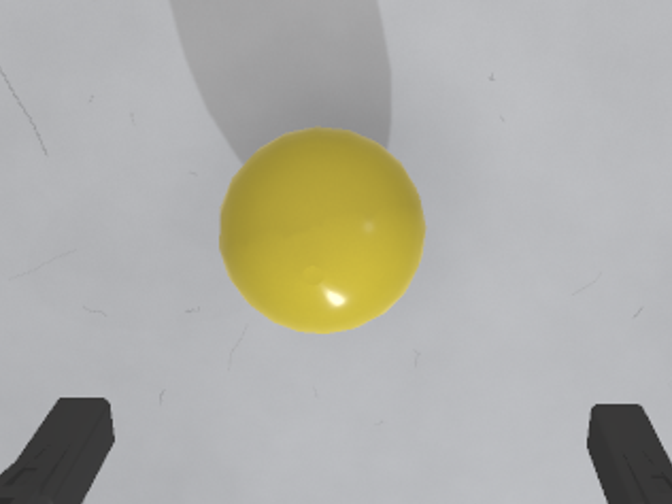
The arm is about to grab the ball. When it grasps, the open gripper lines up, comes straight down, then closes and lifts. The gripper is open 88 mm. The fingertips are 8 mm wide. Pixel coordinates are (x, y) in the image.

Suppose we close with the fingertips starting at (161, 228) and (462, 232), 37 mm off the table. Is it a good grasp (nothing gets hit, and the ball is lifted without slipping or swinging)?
Yes
